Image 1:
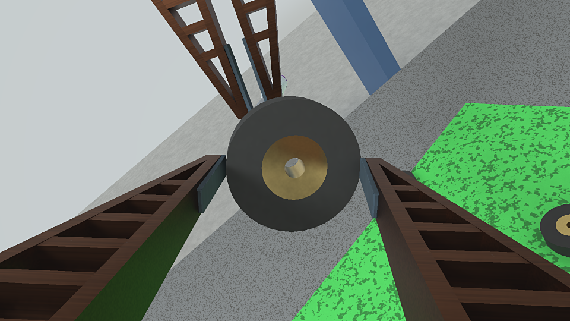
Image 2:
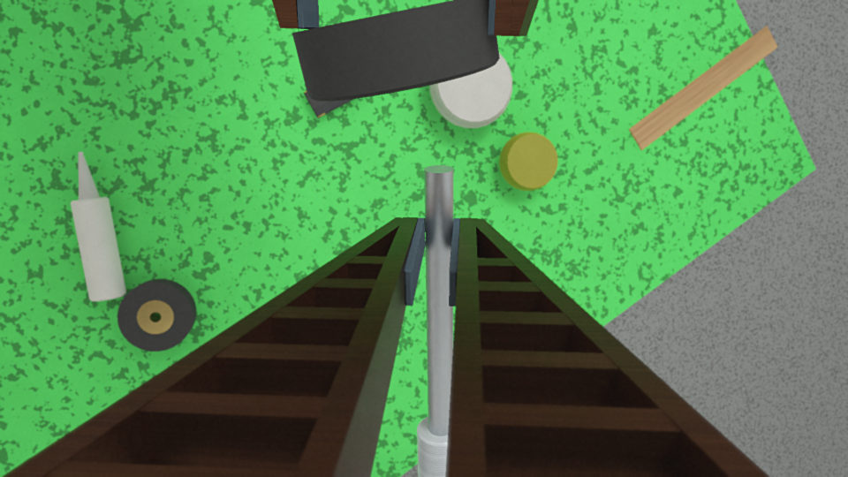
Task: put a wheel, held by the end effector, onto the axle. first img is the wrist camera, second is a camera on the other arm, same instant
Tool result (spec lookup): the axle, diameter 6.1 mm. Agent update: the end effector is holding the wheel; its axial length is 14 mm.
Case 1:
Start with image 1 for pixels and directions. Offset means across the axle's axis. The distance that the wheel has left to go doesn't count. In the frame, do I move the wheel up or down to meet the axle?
up
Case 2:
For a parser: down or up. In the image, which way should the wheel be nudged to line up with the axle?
up
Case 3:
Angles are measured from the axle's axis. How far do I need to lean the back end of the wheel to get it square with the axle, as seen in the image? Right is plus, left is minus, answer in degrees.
-9°
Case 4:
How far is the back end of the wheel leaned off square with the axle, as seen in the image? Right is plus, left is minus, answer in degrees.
9°
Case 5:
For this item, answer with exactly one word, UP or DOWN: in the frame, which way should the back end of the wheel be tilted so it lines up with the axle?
DOWN
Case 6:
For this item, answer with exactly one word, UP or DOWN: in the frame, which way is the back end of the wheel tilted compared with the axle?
UP
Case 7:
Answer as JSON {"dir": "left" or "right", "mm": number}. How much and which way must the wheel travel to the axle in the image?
{"dir": "left", "mm": 12.7}
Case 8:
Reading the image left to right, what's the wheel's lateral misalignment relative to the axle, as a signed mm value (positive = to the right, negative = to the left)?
+12.7 mm
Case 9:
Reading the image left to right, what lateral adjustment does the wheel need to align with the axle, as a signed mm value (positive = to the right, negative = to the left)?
-12.7 mm
